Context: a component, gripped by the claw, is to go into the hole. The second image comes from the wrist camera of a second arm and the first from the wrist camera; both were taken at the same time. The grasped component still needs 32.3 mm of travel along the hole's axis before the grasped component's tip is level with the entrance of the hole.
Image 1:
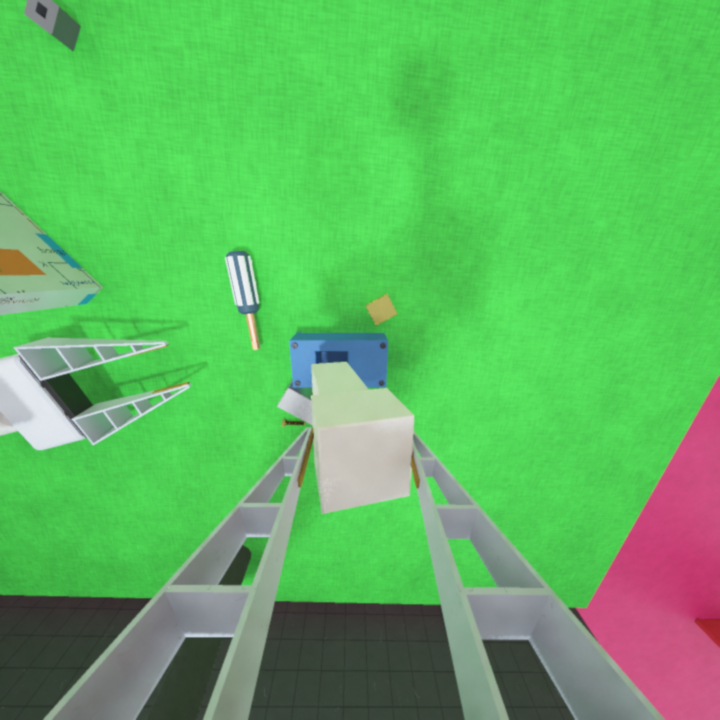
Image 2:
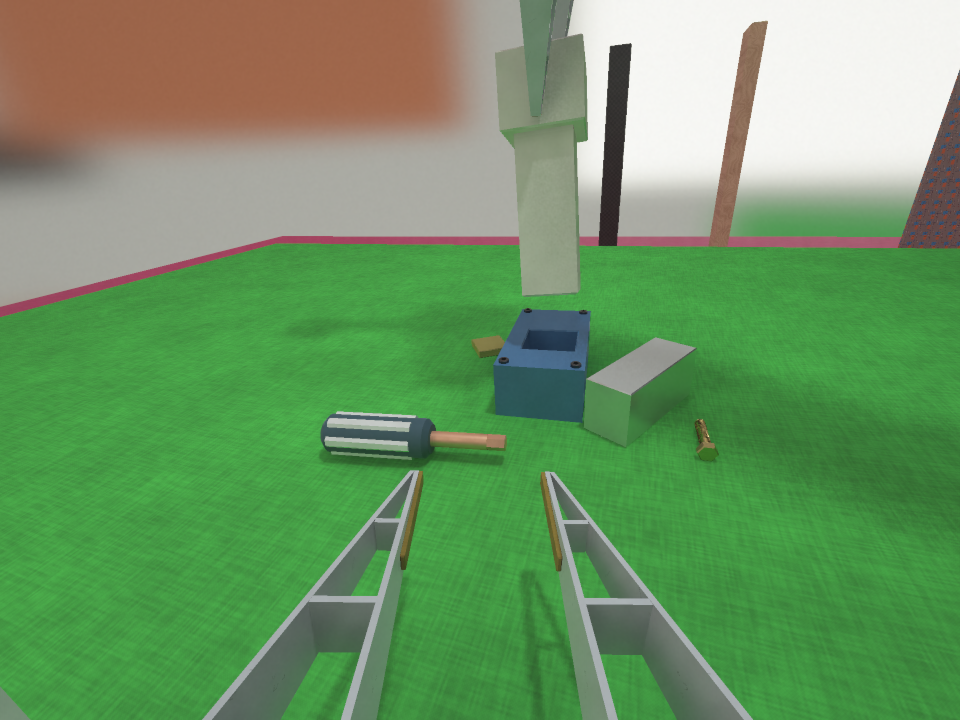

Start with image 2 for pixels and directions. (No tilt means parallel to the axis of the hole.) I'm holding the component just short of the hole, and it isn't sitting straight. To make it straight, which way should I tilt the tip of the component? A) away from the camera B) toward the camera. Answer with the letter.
A
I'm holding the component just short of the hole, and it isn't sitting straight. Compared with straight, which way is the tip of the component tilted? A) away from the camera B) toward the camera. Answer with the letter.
B
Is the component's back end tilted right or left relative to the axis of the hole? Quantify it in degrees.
Left, 3 degrees
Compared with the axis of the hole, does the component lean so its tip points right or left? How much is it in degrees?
Right, 3 degrees
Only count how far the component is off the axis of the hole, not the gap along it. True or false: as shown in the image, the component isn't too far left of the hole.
True
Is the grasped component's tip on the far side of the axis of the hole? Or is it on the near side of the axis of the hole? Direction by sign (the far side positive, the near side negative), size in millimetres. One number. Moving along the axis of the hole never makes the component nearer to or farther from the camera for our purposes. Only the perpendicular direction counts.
-0.1
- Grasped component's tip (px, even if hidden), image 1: [329, 379]
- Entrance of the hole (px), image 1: [332, 366]
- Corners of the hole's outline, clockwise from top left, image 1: [315, 351], [347, 351], [347, 381], [316, 381]
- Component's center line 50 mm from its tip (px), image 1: [338, 398]
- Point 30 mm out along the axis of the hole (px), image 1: [329, 377]
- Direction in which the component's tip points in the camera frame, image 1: [-0.25, -0.24, 0.94]
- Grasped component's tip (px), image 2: [552, 293]
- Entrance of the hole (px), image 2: [550, 339]
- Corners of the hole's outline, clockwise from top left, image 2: [529, 329], [577, 331], [574, 351], [521, 348]
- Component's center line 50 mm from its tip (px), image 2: [549, 214]
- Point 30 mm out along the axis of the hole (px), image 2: [551, 297]
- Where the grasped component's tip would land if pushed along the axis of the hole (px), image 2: [552, 339]
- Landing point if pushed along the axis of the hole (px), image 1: [332, 367]
